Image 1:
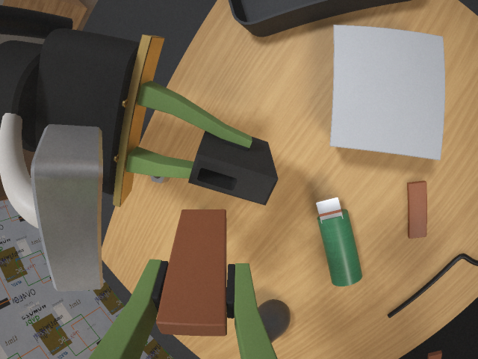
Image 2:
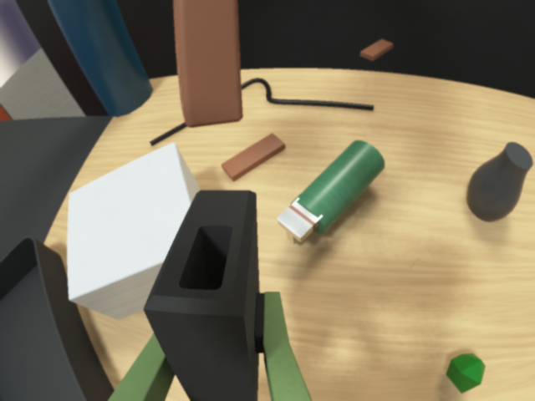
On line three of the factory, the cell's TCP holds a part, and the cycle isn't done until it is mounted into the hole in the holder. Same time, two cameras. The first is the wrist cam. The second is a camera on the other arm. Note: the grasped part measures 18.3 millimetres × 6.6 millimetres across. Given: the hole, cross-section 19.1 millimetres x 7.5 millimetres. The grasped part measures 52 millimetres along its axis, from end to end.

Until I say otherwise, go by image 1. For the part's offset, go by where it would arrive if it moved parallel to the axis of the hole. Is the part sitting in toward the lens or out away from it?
out
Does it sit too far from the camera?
Yes.
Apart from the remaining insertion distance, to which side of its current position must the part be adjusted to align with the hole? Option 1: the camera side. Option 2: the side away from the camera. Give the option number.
1
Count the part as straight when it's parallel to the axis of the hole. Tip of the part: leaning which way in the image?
Left
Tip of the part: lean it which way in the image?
Right
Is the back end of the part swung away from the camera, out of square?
No
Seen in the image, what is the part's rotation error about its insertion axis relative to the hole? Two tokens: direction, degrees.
anticlockwise 19
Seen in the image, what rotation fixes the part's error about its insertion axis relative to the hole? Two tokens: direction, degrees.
clockwise 19
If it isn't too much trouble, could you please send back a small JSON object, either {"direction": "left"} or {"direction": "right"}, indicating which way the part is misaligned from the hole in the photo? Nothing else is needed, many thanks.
{"direction": "left"}
